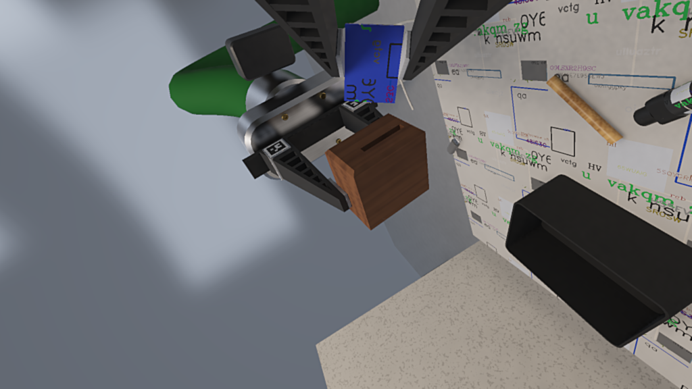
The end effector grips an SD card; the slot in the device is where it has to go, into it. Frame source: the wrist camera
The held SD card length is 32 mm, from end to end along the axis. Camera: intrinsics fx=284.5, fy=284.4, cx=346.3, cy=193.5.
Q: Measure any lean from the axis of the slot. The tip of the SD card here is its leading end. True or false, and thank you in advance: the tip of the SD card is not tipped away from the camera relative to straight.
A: True

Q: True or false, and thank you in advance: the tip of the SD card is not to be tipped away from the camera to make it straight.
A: False

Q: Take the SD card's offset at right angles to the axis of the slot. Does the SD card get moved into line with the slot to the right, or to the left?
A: right

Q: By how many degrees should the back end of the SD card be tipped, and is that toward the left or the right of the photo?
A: 15.3°, toward the left.

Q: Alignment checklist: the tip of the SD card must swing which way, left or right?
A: right

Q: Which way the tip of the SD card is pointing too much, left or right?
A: It points too much to the left.

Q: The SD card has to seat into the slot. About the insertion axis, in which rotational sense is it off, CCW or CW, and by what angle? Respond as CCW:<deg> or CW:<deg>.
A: CW:37.3

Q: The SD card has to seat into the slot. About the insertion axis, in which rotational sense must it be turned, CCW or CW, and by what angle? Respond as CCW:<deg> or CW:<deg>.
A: CCW:37.3

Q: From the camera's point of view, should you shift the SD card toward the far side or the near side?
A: The near side

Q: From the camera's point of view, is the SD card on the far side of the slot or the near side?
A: The far side

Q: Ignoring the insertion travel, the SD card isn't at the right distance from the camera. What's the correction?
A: Bring it closer to the camera.
